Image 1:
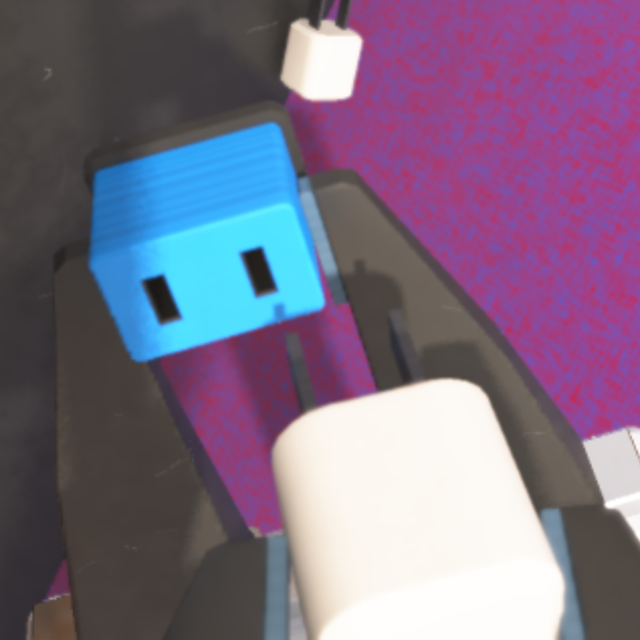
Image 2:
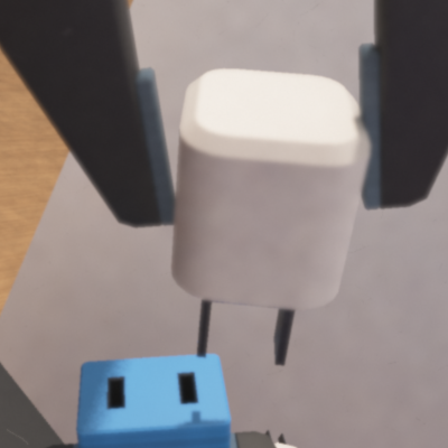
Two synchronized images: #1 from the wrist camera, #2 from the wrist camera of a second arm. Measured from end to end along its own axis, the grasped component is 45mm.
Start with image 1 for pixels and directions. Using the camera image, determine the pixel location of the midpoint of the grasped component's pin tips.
x=344, y=337

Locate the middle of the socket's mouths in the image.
x=210, y=286

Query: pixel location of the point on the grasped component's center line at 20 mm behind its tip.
x=384, y=466

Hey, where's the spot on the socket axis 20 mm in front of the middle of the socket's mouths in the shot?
x=218, y=396

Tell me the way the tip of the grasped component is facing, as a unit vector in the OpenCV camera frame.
[-0.28, -0.56, 0.78]

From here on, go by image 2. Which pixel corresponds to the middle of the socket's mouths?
x=151, y=390

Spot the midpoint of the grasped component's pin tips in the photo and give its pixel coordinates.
x=240, y=348

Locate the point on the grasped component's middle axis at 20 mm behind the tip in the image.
x=253, y=252

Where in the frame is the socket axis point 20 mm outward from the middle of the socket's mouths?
x=146, y=297

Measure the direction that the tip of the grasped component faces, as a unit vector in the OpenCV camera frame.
[-0.05, 0.84, 0.54]

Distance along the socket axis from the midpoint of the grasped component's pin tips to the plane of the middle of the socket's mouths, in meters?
0.0116 m

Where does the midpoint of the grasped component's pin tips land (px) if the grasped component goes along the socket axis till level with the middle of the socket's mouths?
x=239, y=401

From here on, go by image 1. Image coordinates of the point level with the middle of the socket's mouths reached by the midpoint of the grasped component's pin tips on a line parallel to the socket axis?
x=332, y=278

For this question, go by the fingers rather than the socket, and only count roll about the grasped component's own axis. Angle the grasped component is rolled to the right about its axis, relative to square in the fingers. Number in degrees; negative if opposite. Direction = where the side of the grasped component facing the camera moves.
1

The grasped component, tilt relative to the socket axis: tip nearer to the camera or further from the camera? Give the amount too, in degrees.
nearer, 5 degrees

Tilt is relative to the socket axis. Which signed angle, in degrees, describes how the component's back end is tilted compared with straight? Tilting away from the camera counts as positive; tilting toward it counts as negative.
+5°

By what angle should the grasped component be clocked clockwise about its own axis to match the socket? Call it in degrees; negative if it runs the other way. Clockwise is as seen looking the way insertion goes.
-9

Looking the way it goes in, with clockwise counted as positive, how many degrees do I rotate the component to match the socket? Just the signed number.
-9

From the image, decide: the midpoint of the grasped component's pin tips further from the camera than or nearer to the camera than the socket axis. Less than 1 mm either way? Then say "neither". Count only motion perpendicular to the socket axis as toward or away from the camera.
further

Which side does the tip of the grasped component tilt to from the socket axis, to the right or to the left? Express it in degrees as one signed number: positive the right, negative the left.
-5

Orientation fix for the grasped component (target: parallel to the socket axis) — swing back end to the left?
yes

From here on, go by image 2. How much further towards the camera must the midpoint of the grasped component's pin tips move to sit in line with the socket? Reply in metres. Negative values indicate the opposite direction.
-0.0030

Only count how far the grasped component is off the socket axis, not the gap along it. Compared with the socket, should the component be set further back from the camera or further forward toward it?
Further back

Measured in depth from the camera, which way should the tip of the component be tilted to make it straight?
Toward the camera
